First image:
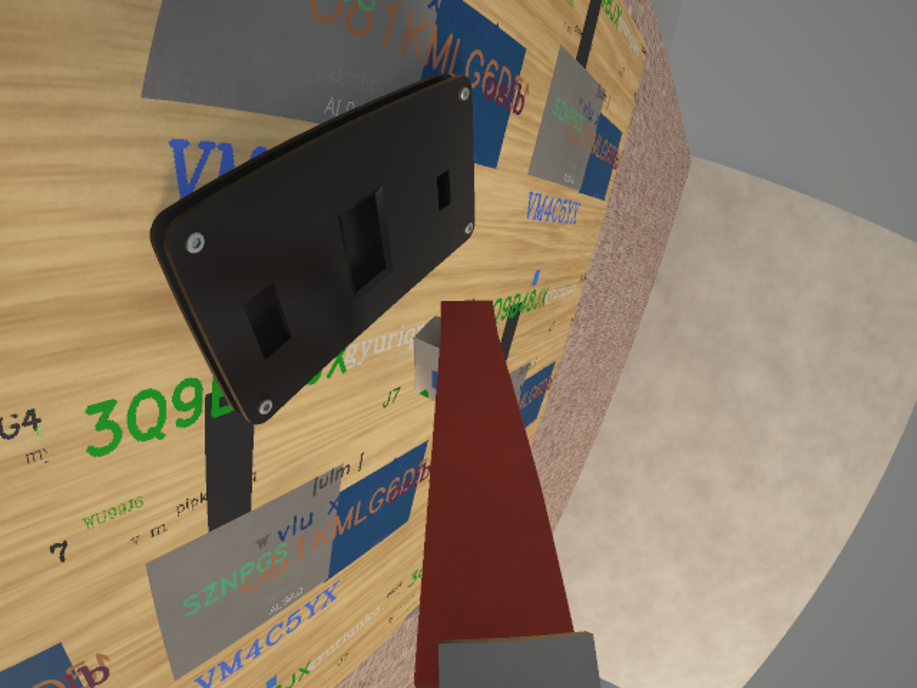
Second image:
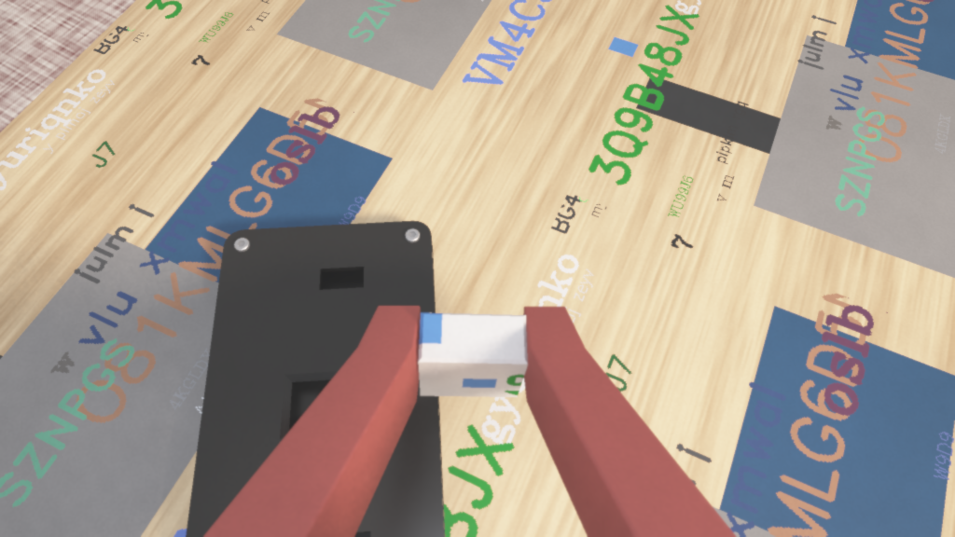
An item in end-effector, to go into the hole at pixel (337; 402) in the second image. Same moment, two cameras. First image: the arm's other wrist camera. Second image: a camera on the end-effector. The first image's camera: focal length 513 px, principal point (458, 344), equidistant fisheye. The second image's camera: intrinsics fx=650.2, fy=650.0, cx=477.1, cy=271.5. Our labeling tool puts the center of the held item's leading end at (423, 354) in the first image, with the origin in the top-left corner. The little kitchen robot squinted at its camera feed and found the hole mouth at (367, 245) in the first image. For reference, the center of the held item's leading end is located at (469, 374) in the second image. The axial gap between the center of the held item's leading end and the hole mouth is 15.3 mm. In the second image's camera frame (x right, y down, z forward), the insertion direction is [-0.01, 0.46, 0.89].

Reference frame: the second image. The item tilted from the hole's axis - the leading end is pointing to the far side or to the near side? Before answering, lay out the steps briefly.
Leading end at (469, 374)
20 mm back along its center line: (473, 339)
If it were straight, that would be at (468, 343)
The difference has a component of 2.6 px to the far side
At about 4.48 px/mm, that's 2.6 / 4.48 = 0.6 mm
Its tail end leans asin(0.6 / 20) = 2° that way, so its leading end points to the near side
Answer: Near side

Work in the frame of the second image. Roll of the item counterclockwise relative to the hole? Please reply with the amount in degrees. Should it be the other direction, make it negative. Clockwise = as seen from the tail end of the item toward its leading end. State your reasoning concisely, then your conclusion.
Across its leading end, its midline runs from (424, 373) to (513, 375)
Matched to the hole, that would run from (424, 376) to (513, 372)
So it's rolled about 4° clockwise
Answer: -4
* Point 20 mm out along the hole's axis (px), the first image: (427, 266)
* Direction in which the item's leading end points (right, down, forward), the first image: [-0.86, -0.37, 0.36]
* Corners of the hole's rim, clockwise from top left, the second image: (291, 380), (386, 374), (386, 425), (287, 432)
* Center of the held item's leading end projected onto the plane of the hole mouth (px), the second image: (469, 394)
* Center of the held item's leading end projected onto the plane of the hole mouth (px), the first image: (384, 335)
